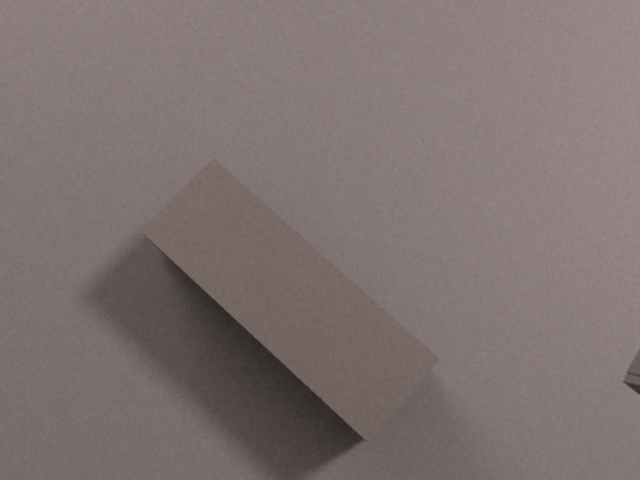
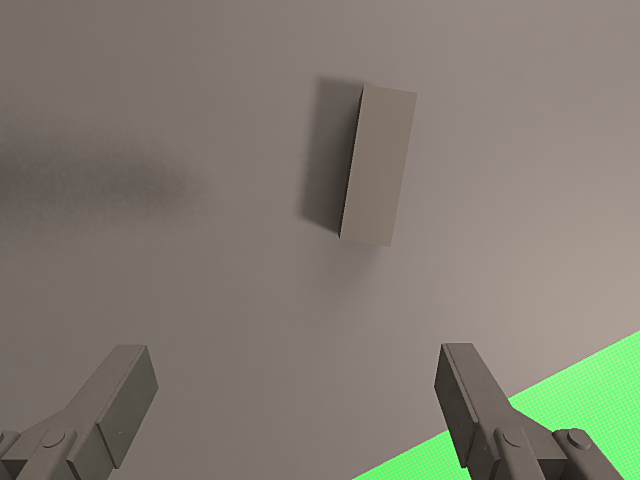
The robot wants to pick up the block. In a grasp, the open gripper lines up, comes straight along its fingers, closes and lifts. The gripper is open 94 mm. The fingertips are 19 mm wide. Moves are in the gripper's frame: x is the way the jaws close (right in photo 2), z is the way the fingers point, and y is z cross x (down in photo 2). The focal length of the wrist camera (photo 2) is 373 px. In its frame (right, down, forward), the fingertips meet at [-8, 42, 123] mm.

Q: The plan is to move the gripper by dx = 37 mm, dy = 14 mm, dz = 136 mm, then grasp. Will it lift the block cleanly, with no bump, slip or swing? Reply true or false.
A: true

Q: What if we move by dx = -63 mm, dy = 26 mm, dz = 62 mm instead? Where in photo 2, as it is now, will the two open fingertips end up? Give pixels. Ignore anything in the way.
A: [89, 313] and [272, 312]

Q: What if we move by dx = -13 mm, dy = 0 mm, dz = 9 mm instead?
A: [127, 347] and [392, 345]

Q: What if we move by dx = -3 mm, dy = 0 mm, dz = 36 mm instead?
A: [181, 302] and [406, 301]

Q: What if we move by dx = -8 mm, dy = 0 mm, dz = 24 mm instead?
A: [158, 320] and [399, 319]

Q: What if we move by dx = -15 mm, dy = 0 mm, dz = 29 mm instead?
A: [146, 311] and [380, 310]
